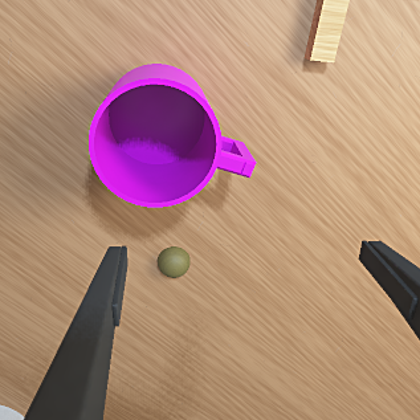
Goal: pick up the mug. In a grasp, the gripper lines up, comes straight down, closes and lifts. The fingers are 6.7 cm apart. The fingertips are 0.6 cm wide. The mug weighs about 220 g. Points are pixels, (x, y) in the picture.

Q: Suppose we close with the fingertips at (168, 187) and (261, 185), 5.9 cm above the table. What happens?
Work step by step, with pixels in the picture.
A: Way in: a finger hits the mug at (169, 204).
Answer: A finger hits the mug on the way in.
